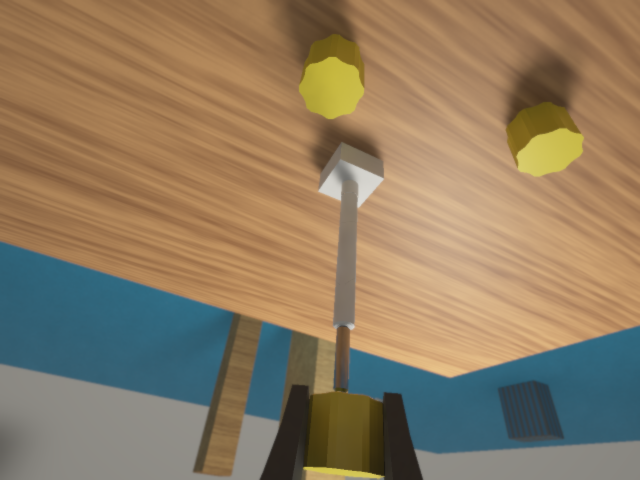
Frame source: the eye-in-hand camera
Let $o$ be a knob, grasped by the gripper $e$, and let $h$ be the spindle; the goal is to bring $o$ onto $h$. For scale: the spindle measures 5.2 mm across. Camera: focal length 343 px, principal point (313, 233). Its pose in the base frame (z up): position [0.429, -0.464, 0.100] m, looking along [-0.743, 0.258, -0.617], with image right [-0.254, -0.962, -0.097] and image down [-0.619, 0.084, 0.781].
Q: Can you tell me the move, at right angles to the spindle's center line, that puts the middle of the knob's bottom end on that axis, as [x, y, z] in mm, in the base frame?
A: [0.4, 1.7, 0.0]
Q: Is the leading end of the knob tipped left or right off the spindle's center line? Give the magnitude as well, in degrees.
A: 0°
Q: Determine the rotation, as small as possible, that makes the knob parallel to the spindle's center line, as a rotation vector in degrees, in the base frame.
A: [0, 0, 0]
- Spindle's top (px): (340, 392)
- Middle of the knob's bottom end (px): (345, 401)
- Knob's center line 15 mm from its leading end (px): (343, 454)
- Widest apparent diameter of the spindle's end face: 10 px
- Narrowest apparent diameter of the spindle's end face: 3 px
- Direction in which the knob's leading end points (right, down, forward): [0.10, -0.78, 0.61]
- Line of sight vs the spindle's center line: 76°
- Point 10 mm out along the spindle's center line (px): (339, 425)
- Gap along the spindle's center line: 2.7 mm
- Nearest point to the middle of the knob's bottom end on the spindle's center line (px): (340, 401)
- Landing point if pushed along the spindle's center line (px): (345, 393)
